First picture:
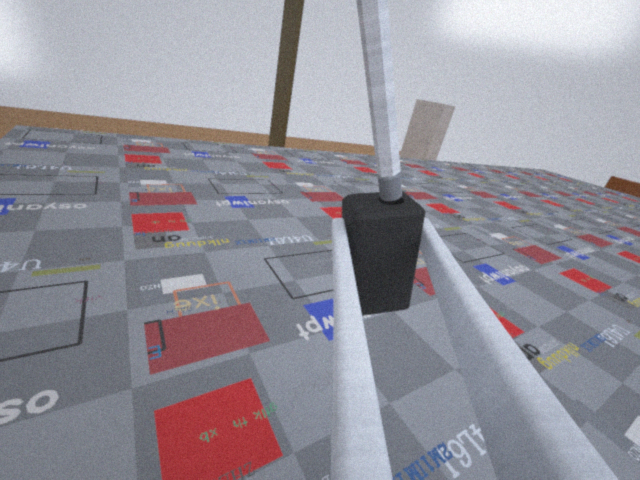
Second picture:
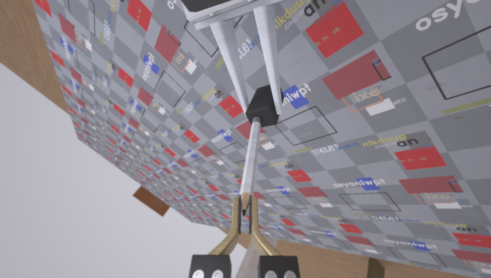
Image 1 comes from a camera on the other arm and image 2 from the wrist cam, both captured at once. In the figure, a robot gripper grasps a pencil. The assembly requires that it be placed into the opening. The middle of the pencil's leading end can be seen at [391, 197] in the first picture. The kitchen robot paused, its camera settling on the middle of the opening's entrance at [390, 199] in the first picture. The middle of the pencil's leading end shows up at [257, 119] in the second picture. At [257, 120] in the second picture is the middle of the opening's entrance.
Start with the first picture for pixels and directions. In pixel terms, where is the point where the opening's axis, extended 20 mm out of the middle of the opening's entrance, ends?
[396, 148]
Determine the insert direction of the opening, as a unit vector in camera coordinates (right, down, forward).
[0.02, 0.87, 0.49]
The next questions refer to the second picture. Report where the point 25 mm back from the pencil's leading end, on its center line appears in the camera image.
[255, 133]
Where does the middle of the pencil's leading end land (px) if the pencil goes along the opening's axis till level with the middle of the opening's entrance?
[257, 118]
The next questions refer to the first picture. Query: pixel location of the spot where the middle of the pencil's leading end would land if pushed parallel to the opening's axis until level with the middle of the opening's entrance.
[390, 201]
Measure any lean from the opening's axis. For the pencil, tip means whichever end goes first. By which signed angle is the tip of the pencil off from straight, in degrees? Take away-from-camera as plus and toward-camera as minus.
+8°
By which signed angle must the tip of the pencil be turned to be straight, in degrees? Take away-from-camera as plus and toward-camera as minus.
-8°
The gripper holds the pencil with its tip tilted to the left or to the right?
The tip is tilted to the right.
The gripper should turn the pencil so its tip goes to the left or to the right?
So the tip goes to the left.
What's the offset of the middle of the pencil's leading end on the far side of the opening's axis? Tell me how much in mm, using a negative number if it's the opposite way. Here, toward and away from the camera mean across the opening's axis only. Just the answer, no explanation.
-1.5
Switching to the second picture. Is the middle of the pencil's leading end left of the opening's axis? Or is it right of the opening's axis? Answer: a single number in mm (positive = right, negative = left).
-0.5
